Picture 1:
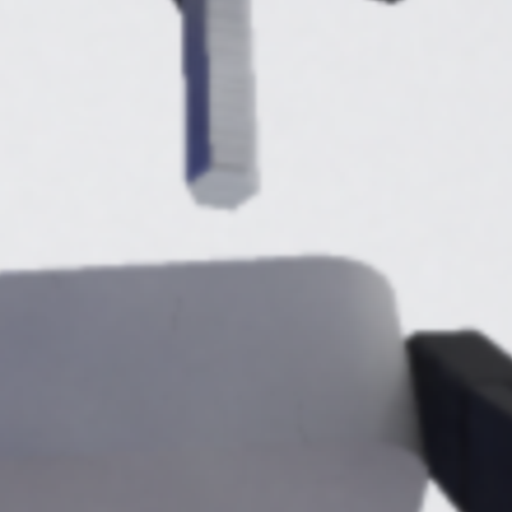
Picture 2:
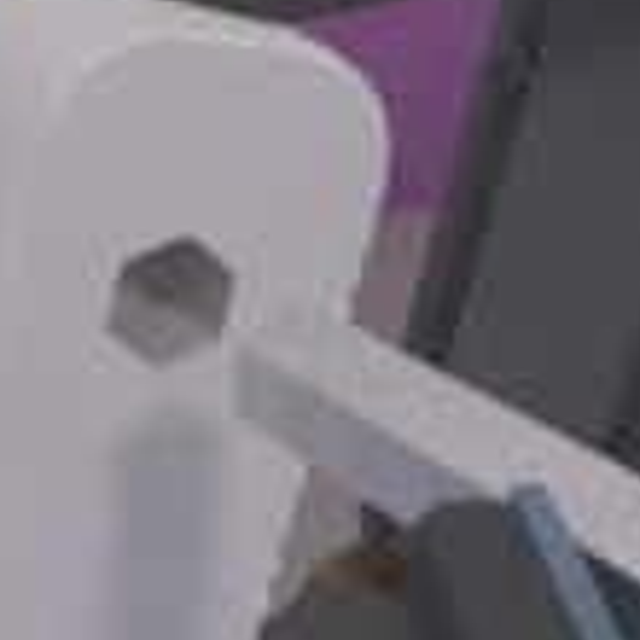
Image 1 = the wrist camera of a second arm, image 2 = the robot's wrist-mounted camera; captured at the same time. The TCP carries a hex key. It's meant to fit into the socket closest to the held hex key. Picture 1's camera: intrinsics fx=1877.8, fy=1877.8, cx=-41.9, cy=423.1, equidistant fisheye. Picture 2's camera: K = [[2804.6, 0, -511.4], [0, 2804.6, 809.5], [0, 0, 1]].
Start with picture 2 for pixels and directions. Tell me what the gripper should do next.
Tilt the hex key's rear end 5 degrees toward the bottom of the picture, pivoting on its leading end. Twist it 12 degrees clockwise, as seen from its rear end. Move the hex key 1.7 mm toward the bottom of the picture. Then push it straight in.
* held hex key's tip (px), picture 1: (222,189)
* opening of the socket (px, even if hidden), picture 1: (224,332)
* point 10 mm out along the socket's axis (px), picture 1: (214,256)
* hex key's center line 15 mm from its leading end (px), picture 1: (219,90)
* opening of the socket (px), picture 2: (171,302)
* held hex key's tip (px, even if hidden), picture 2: (293,370)
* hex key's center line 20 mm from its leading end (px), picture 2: (446,459)
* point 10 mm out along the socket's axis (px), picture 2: (227,350)
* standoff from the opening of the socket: 19.0 mm
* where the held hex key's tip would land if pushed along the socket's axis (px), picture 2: (180,277)
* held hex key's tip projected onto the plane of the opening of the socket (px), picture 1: (241,330)
